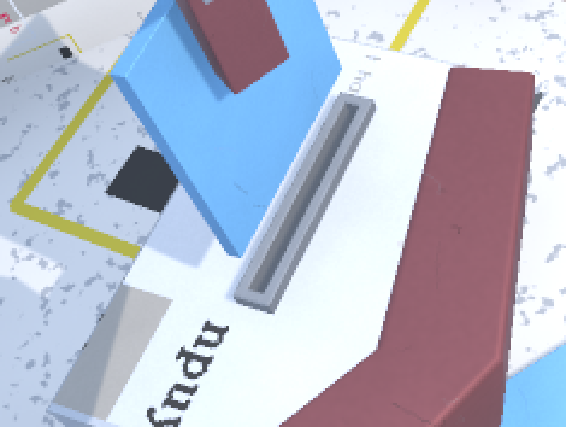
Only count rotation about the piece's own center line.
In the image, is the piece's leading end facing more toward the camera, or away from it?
away

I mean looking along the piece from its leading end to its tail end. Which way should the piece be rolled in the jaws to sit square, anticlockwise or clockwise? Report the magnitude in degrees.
anticlockwise, 30.1°
